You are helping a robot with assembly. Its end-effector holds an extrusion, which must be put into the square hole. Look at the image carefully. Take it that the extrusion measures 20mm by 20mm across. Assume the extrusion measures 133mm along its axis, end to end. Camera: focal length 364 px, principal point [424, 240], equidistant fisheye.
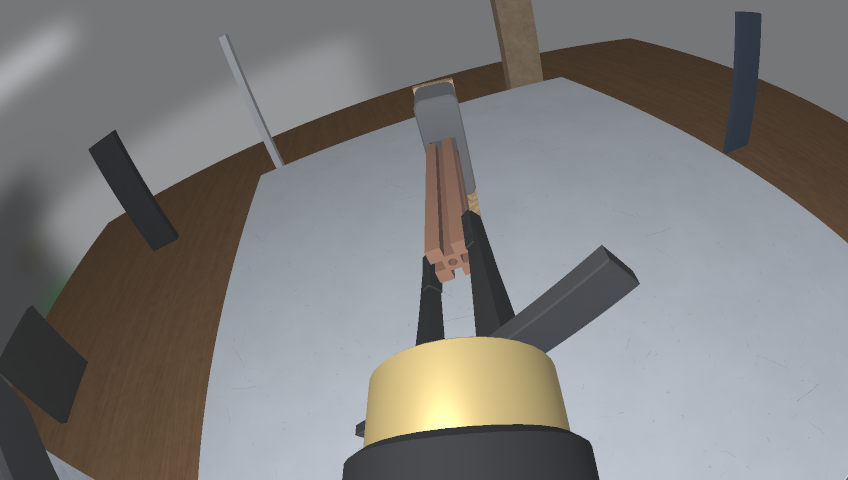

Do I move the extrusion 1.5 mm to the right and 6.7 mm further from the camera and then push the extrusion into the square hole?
No. Tilt the extrusion's rear end 3.4 degrees further from the camera, pivoting on its tip. Roll it 9.5 degrees clockwise, as seen from its rear end. Then make that move, and slide it straight in.

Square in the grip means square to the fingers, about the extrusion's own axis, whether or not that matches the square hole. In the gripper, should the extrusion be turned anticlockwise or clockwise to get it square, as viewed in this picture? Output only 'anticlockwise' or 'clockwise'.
anticlockwise

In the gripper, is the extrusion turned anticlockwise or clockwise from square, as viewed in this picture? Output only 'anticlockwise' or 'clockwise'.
clockwise

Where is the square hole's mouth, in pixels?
[445, 151]

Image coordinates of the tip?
[443, 152]

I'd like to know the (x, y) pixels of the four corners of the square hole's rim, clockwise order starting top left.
[429, 142], [455, 137], [460, 160], [435, 165]

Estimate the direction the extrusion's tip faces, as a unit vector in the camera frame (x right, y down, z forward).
[0.01, -0.58, 0.81]

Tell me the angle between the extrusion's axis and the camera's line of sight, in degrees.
21.9 degrees

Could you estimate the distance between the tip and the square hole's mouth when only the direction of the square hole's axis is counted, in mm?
15.4 mm

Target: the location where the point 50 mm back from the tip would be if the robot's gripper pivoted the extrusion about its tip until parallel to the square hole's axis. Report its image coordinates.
[446, 184]

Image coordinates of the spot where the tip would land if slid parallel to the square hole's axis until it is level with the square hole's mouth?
[442, 144]
